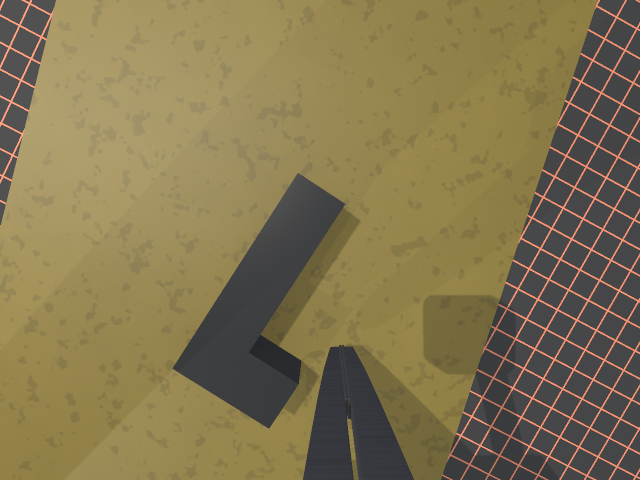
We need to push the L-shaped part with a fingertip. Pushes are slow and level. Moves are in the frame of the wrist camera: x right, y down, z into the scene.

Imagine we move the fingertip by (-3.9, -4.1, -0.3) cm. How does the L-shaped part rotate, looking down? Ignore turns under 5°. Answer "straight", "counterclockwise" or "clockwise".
counterclockwise
